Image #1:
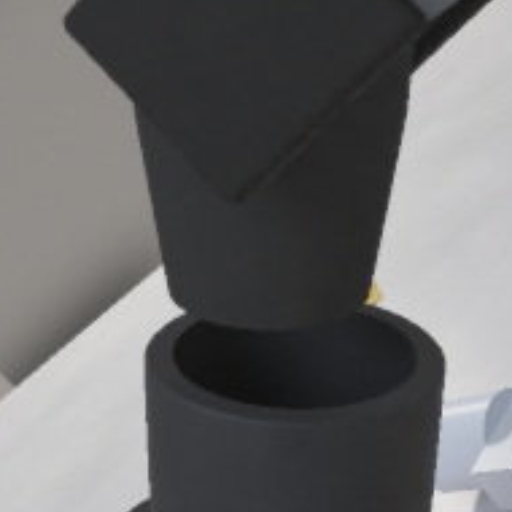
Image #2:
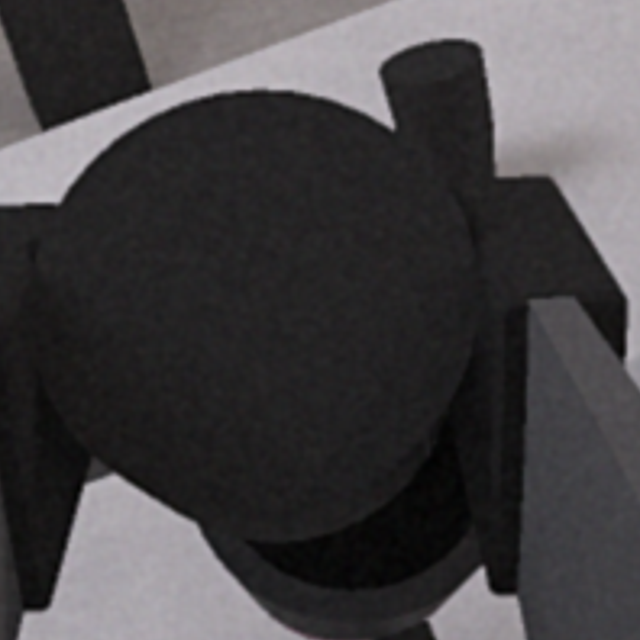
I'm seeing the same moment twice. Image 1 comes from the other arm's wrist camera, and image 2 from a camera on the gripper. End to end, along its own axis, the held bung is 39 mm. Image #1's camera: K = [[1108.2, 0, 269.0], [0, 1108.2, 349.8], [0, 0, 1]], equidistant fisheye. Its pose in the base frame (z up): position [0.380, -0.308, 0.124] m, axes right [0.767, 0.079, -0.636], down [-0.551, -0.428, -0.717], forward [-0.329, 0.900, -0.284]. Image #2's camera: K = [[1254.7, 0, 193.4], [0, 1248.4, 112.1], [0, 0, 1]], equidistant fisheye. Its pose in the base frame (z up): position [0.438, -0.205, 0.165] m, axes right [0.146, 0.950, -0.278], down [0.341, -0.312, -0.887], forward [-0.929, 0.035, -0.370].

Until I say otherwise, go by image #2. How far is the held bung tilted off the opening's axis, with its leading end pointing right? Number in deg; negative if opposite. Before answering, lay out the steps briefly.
Leading end at (292, 423)
30 mm back along its center line: (263, 329)
If it were straight, that would be at (274, 328)
The difference has a component of 11.0 px left
At about 14.6 px/mm, that's 11.0 / 14.6 = 0.8 mm
Its tail end leans asin(0.8 / 30) = 2° that way, so its leading end points right
Answer: +2
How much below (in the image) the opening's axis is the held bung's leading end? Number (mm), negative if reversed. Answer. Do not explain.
-1.1
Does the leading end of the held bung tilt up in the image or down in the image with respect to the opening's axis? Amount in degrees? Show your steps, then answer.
Leading end at (292, 423)
30 mm back along its center line: (263, 329)
If it were straight, that would be at (274, 328)
The difference has a component of 0.7 px down in the image
At about 13.84 px/mm, that's 0.7 / 13.84 = 0.1 mm
Its tail end leans asin(0.1 / 30) = 0° that way
Answer: 0 degrees
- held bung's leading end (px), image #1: (269, 286)
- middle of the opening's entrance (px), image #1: (295, 350)
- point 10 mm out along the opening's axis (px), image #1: (297, 266)
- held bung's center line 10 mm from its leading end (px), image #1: (270, 195)
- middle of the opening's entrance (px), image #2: (354, 453)
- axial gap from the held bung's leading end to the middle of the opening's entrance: 9.7 mm
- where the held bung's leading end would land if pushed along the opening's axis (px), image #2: (296, 445)
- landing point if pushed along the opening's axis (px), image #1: (268, 369)
